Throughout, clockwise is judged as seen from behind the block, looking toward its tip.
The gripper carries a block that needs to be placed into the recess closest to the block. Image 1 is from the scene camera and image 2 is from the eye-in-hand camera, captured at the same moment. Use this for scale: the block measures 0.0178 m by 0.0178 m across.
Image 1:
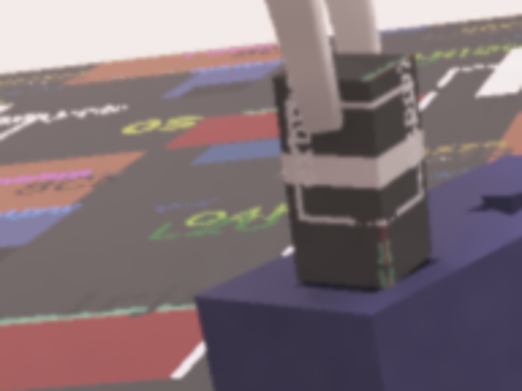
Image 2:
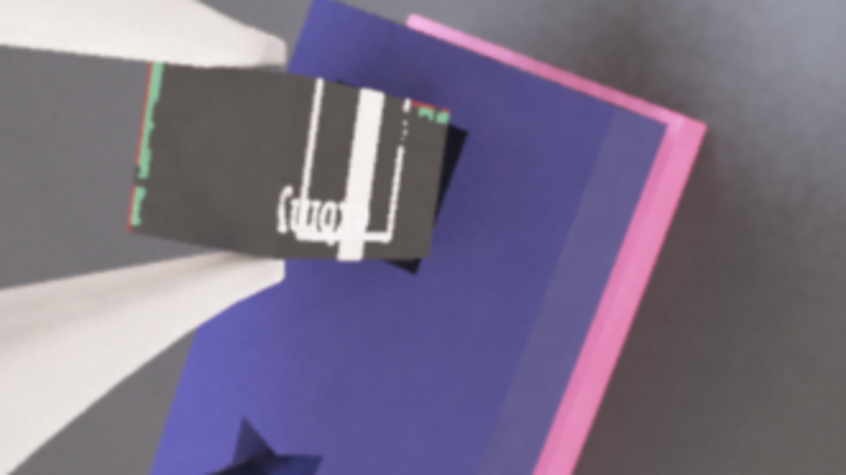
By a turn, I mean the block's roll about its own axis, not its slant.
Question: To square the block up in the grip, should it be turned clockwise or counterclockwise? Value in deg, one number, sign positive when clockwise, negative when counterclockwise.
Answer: -6

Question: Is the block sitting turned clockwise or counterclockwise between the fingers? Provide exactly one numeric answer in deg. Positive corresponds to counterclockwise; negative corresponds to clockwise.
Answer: -6
